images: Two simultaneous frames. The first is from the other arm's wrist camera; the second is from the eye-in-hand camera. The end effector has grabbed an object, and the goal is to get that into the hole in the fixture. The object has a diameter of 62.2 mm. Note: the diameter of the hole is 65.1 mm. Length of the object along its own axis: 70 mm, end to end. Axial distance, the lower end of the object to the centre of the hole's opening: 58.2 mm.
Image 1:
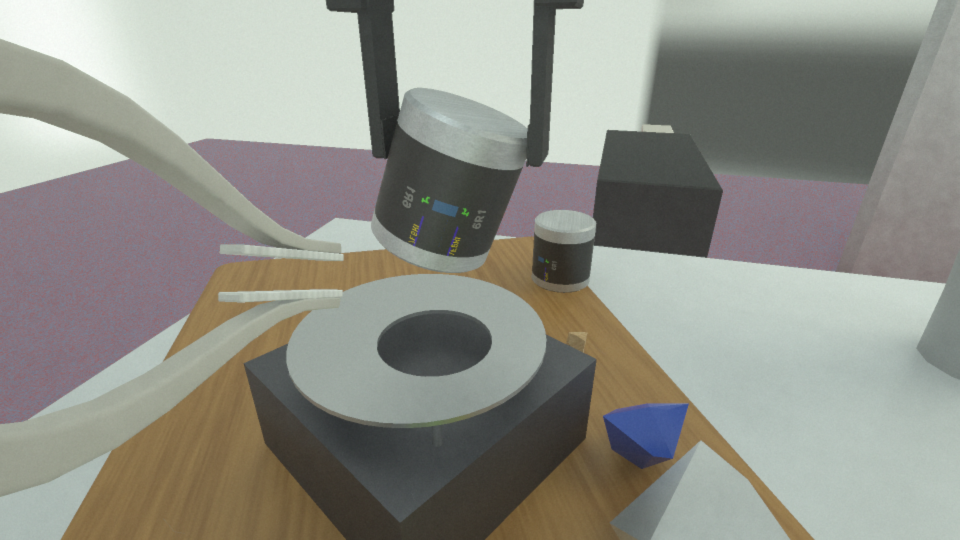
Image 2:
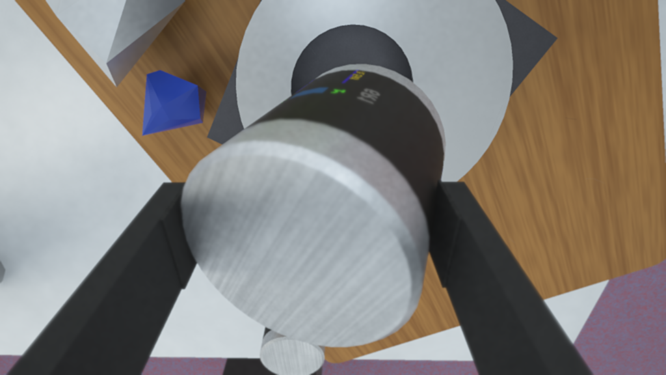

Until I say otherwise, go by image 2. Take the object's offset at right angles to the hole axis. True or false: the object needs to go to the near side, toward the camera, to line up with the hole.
True
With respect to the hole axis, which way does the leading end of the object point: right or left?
right
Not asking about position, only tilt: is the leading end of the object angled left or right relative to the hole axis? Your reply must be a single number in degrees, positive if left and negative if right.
-19.1
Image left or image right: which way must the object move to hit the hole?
Image left
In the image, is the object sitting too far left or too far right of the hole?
Right
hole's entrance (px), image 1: [434, 339]
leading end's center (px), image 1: [429, 241]
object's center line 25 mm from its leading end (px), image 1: [443, 199]
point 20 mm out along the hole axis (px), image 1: [433, 309]
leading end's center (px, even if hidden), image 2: [363, 144]
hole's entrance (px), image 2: [351, 91]
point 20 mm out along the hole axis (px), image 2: [353, 102]
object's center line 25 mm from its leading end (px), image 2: [344, 174]
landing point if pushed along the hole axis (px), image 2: [356, 101]
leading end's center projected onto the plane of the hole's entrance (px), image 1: [433, 333]
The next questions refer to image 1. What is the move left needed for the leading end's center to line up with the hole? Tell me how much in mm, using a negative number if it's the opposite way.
-1
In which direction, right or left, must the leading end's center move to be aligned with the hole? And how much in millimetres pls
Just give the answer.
right, 1 mm
